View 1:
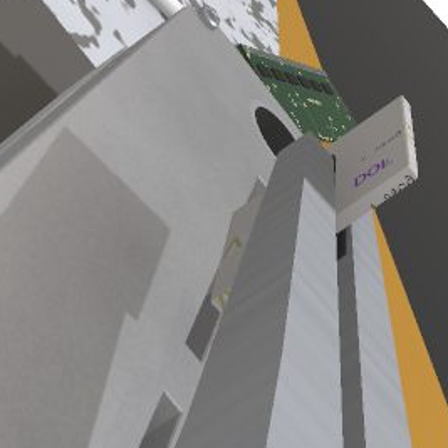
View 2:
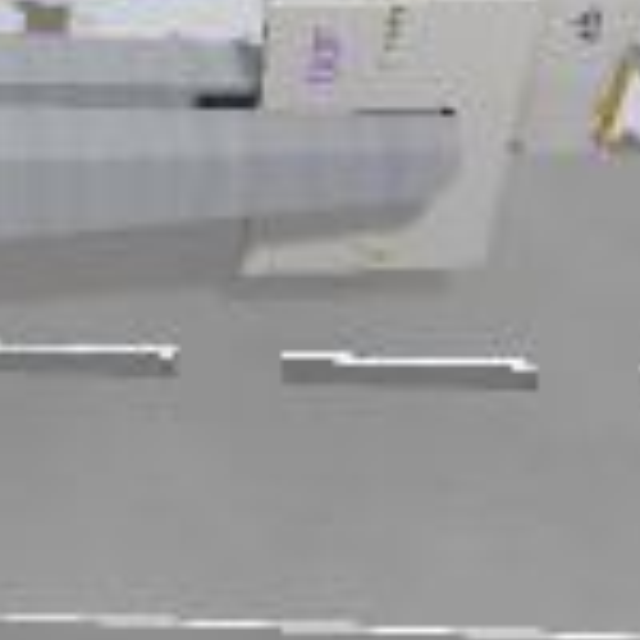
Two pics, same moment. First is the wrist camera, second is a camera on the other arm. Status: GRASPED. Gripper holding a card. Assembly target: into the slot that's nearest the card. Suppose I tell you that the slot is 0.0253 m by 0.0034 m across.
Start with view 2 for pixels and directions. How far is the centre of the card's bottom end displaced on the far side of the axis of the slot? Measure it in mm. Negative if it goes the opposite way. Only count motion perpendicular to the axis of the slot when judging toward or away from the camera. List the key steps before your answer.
View 2: leading end at (361, 264), slot at (410, 372)
View 1: leading end at (225, 259), slot at (212, 306)
Let g be the gap along the axis, d the offset away from view 2's camera, and s the offset to the right in view 2
s ≈ -6.6 mm
In view 2 it looks 9.7 mm out along the axis: 0.71 g + 0.7 d + 0.01 s = 9.7
In view 1 it looks -4.4 mm across the axis (down is positive): -0.99 d - 0.11 s = -4.4
Solving: g = 8.7 mm, d = 5.2 mm
Final answer: 5.2
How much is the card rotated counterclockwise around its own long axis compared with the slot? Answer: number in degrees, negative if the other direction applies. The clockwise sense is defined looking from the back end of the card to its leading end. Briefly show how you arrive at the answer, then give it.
Across its leading end, its midline runs from (242, 268) to (480, 260)
Matched to the slot, that would run from (241, 260) to (482, 269)
So it's rolled about 6° counterclockwise
Final answer: 6
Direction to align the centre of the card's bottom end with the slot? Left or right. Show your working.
Leading end at (361, 264), slot at (410, 372)
Gap along the axis ≈ 8.7 mm
Pushed straight in, it lands at (351, 327)
Its miss has a component of 64.9 px left
Scale that way ≈ 9.89 px/mm
Offset = 64.9 / 9.89 = 6.6 mm
Final answer: Right
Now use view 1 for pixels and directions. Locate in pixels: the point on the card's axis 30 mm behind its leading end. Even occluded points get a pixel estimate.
(398, 140)
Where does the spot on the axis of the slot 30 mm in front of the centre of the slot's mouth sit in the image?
(376, 195)
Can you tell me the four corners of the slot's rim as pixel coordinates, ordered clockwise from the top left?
(222, 259), (235, 276), (201, 362), (186, 342)
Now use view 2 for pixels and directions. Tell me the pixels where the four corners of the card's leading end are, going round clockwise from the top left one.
(240, 261), (478, 253), (482, 267), (243, 275)
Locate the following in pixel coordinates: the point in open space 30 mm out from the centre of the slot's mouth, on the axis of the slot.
(454, 136)
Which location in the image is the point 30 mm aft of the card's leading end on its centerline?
(401, 11)
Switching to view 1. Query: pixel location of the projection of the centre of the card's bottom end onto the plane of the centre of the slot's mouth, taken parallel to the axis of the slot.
(178, 292)
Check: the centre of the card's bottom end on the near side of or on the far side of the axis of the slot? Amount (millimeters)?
Near side, 7.0 mm
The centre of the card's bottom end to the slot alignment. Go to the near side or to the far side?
Far side
